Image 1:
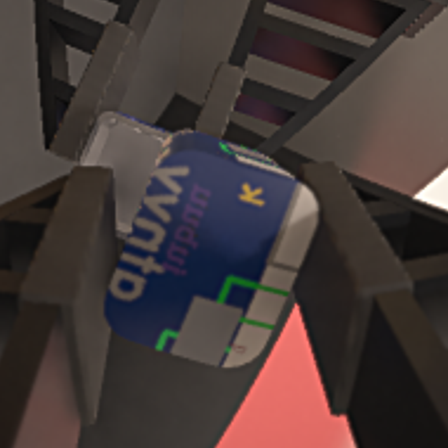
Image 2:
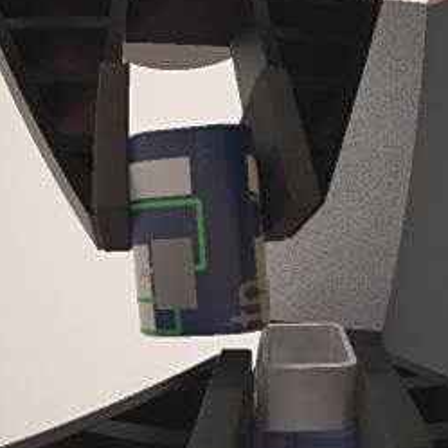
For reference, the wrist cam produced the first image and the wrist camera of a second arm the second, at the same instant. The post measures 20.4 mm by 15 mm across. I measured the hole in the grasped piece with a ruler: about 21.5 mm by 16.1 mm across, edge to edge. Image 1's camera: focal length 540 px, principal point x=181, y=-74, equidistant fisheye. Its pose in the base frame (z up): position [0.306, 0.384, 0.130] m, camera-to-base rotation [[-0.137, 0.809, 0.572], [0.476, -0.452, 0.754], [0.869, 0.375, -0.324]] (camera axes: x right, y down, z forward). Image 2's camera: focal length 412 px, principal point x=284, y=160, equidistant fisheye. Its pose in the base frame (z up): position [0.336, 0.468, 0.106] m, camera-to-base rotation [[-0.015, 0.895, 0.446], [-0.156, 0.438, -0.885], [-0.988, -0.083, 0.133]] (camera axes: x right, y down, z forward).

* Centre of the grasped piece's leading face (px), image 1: x=200, y=209
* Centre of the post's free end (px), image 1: x=119, y=176
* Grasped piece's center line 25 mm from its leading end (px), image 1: x=208, y=254
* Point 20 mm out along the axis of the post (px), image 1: x=97, y=176
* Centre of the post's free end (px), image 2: x=303, y=342
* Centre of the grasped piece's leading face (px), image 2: x=212, y=321
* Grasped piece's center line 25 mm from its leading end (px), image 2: x=200, y=174
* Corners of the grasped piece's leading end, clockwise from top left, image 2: x=132, y=338, x=174, y=312, x=271, y=306, x=268, y=332
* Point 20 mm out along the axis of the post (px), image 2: x=304, y=225
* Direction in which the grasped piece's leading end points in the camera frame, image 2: [0.10, 0.98, -0.20]
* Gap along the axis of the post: 4 mm
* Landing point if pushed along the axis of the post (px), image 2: x=213, y=340
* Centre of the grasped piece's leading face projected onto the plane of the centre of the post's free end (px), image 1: x=201, y=208
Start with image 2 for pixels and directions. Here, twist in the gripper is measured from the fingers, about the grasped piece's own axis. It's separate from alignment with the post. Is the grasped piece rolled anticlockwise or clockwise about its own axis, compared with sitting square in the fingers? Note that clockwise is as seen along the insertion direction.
Clockwise
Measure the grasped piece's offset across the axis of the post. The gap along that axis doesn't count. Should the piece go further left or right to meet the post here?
right
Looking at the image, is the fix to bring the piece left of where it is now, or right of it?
The fix is to bring it right.
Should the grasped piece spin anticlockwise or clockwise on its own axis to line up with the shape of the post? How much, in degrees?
Clockwise, 1.2°
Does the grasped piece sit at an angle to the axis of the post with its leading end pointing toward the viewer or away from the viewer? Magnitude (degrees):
Toward, 8.1°
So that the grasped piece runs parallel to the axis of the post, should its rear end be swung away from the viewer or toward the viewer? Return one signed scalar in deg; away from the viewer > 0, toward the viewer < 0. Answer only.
-8.1
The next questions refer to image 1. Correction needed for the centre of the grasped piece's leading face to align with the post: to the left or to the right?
Left
